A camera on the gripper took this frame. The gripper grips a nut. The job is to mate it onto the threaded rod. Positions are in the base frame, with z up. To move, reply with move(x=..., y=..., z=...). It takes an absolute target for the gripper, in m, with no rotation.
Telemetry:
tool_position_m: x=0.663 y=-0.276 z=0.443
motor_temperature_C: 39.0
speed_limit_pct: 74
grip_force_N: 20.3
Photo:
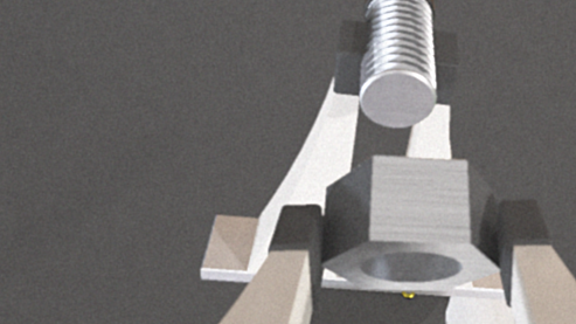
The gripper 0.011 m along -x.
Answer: move(x=0.652, y=-0.276, z=0.443)
